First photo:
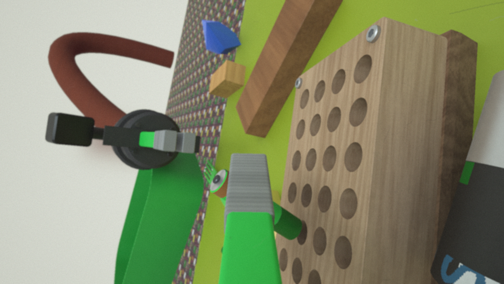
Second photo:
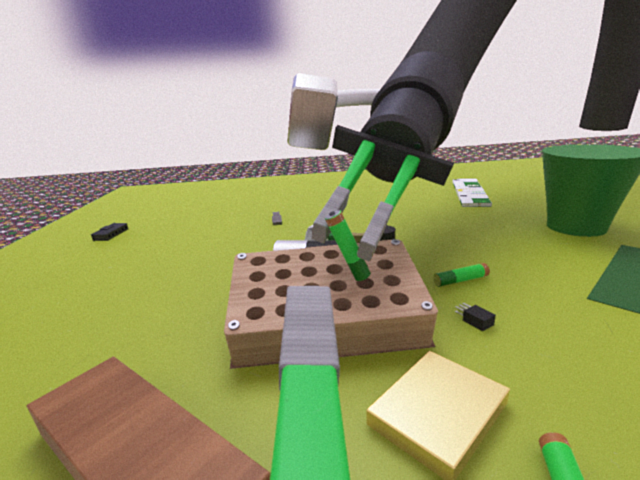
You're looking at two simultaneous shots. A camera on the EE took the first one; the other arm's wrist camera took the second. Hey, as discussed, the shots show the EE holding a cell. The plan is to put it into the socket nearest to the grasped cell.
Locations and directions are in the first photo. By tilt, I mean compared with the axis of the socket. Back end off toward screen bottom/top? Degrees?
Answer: Toward screen top, 20°

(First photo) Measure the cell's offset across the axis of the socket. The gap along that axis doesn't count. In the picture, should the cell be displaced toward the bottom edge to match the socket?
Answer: Yes

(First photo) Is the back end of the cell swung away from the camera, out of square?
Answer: No

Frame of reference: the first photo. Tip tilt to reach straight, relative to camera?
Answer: 18° toward the camera.

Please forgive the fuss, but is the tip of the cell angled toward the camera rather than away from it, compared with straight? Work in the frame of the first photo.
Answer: No
